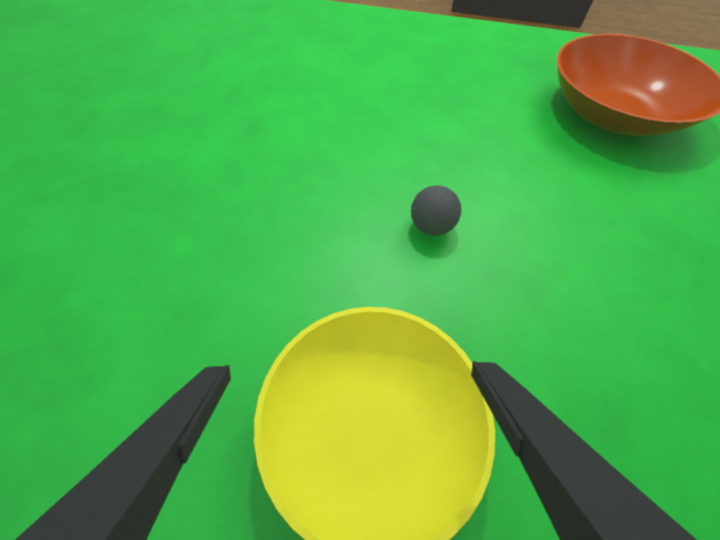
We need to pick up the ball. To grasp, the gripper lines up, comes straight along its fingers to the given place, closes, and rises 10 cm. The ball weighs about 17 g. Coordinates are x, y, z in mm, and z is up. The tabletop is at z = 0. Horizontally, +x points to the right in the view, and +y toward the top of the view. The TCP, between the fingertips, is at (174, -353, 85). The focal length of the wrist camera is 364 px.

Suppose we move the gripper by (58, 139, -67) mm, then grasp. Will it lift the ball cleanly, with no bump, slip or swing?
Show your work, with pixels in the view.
Open fingertips: (369, 216) and (493, 215)
Their height above the table: 18 mm
Way in: clear.
The fingers overlap it by 16 mm from their tips.
Width at the pads: 36 mm
Once gripped, the pads press on it about 10° from head-on.
Weight: about 17 g
Center of mass: (435, 210)
The pads can hold that.
Answer: Yes
